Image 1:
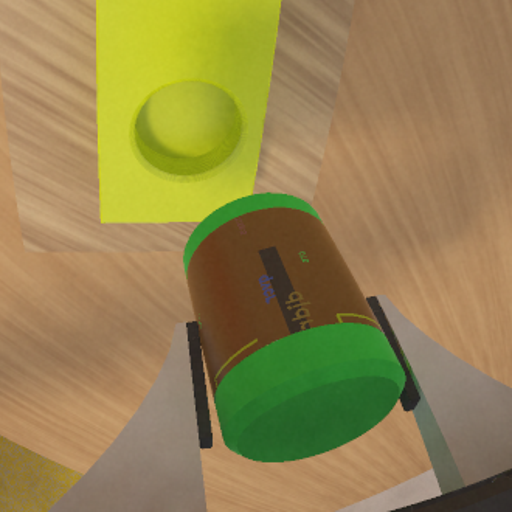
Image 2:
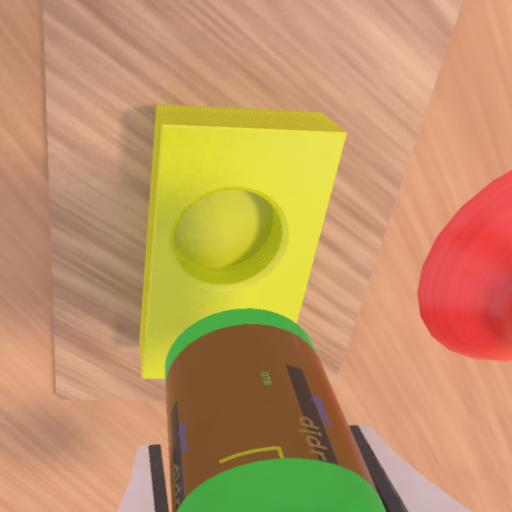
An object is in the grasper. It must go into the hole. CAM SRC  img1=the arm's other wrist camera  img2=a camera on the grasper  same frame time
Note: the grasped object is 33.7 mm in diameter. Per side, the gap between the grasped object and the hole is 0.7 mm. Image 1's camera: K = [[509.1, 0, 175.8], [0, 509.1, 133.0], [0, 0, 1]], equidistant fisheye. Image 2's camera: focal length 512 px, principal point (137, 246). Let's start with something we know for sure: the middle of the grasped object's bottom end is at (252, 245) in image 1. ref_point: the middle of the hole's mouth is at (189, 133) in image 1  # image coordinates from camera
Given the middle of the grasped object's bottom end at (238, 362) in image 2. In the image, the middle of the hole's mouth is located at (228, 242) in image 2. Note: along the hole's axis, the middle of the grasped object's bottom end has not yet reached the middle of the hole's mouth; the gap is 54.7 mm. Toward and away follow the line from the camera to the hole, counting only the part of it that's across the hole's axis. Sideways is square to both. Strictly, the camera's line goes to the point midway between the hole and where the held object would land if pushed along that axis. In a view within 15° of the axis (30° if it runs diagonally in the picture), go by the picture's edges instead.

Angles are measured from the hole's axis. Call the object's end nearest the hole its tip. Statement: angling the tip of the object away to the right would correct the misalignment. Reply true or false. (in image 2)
false
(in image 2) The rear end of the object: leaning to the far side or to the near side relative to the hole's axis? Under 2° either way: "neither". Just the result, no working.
neither
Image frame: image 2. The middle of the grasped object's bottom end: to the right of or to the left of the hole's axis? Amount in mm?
8.0 mm left
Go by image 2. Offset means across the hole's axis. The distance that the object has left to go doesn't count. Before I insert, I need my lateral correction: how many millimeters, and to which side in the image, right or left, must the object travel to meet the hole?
8.0 mm, right
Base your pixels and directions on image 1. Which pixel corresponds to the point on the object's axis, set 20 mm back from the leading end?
(277, 308)
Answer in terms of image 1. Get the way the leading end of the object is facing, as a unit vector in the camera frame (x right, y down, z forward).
[-0.14, -0.49, 0.86]
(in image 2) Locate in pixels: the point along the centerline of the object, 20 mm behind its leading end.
(254, 434)
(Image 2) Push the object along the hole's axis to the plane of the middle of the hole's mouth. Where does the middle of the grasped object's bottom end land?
(202, 244)
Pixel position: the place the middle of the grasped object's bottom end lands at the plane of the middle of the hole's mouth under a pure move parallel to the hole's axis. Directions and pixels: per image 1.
(215, 130)
